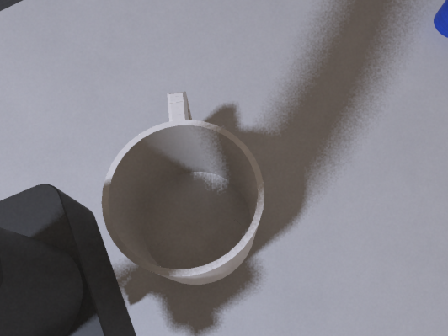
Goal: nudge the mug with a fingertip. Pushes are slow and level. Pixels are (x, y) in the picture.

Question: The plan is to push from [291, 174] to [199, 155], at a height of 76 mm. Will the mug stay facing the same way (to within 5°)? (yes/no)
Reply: no
